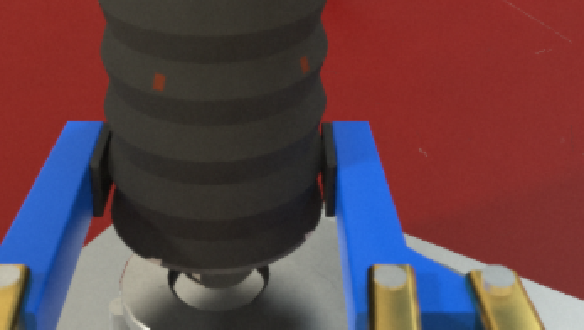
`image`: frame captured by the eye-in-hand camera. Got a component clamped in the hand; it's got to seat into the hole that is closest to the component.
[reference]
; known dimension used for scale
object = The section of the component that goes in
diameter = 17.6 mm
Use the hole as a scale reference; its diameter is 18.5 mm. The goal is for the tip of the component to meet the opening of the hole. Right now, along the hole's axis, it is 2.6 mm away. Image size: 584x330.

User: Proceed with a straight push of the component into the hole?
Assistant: Yes. It's lined up and straight, so slide it straight in.

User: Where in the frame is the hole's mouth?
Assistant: (218, 273)

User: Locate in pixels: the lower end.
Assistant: (218, 261)

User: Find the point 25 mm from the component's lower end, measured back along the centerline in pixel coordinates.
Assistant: (216, 155)

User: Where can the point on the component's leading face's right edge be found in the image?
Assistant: (255, 260)

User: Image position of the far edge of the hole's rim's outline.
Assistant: (218, 242)

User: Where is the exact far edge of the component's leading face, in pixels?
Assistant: (218, 236)

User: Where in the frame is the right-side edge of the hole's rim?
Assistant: (264, 270)

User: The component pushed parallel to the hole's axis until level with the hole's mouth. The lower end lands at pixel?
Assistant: (218, 272)

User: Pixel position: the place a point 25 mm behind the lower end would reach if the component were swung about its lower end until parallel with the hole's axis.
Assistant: (215, 154)

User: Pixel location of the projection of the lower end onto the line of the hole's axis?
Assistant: (218, 262)

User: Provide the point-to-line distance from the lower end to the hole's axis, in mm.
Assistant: 0.3

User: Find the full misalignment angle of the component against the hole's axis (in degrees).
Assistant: 1
